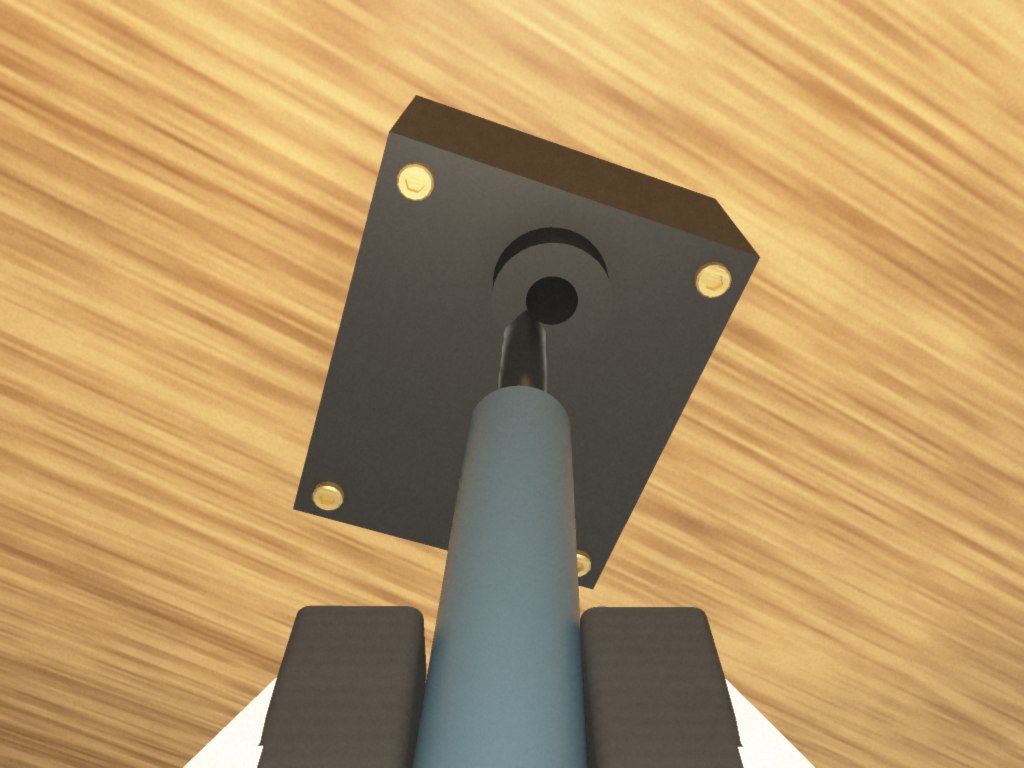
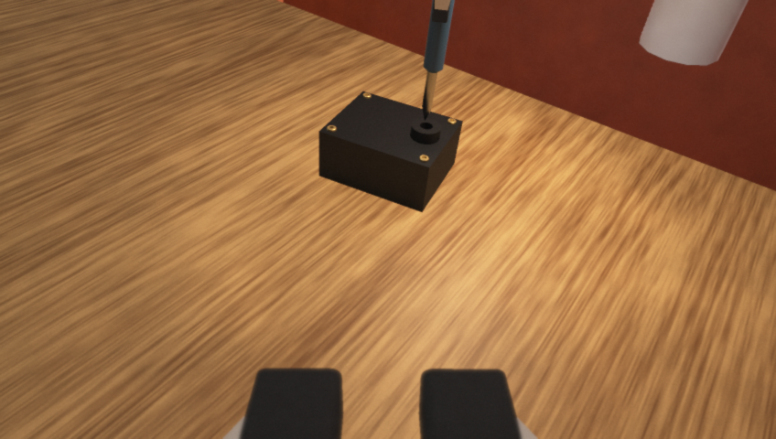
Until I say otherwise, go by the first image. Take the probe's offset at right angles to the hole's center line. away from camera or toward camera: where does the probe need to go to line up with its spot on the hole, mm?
toward camera, 1 mm

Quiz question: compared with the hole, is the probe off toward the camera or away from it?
Away from it

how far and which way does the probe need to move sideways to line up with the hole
4 mm right

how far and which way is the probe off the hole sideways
4 mm left
